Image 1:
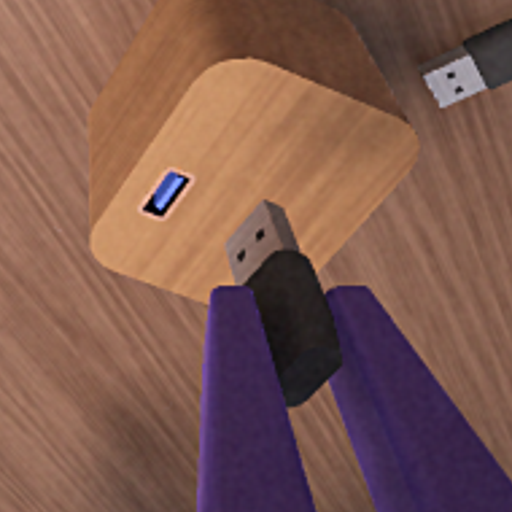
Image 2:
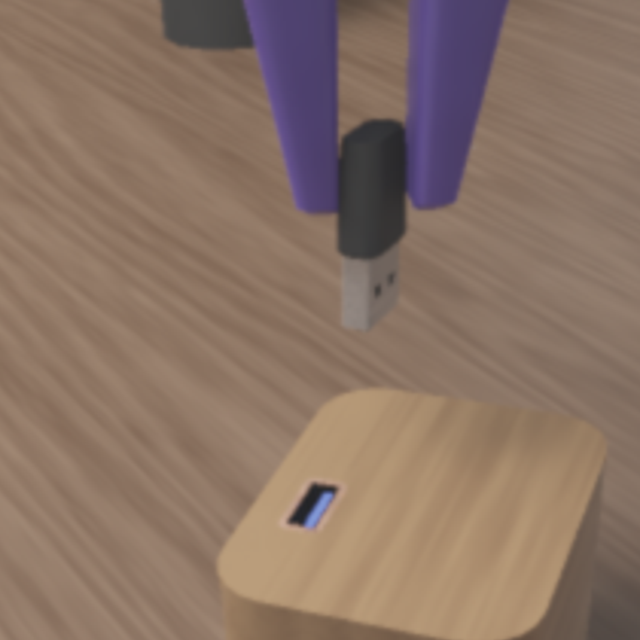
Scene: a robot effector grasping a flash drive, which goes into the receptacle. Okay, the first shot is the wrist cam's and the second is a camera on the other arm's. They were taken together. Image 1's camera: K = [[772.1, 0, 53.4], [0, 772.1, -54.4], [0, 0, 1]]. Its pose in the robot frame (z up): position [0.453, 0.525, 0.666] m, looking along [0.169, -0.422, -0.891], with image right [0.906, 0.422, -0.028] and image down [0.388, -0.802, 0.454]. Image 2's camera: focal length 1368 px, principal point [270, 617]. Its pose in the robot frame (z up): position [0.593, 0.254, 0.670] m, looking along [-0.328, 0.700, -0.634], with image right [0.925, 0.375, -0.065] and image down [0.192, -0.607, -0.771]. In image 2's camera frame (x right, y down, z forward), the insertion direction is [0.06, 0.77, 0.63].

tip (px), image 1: [253, 225]
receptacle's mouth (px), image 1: [166, 194]
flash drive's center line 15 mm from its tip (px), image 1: [276, 295]
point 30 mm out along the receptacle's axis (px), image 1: [182, 318]
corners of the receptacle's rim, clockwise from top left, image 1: [169, 170], [191, 178], [162, 217], [141, 210]
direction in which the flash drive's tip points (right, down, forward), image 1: [-0.01, -0.40, 0.92]
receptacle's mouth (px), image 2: [313, 505]
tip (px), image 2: [371, 316]
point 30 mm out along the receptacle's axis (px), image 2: [304, 339]
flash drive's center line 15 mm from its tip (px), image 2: [372, 224]
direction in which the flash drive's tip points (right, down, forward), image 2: [0.03, 0.81, 0.58]
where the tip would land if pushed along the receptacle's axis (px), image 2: [373, 443]
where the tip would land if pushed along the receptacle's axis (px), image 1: [229, 133]
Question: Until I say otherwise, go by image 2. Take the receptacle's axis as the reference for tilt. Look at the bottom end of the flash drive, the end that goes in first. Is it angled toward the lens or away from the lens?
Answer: toward
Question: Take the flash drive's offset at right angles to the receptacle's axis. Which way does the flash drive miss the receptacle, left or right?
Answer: right
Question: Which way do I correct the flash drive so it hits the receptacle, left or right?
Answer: left
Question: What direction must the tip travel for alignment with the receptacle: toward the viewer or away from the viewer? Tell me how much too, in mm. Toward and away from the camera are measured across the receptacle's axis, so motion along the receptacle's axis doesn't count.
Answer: 17.7 mm toward
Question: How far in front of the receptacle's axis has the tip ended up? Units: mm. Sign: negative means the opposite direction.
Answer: -17.7
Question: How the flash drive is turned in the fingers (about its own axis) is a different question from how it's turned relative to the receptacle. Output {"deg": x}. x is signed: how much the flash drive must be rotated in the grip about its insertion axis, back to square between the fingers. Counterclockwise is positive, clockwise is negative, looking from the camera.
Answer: {"deg": 30}
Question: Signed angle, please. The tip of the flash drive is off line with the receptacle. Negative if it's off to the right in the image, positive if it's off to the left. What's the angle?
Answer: 2°
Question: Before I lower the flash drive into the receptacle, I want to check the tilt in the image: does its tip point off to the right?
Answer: No
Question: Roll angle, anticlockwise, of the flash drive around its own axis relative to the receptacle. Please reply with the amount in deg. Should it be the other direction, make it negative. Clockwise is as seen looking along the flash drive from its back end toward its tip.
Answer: -5
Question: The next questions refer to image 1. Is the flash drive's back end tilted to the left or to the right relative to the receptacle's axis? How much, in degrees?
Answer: 3 degrees right
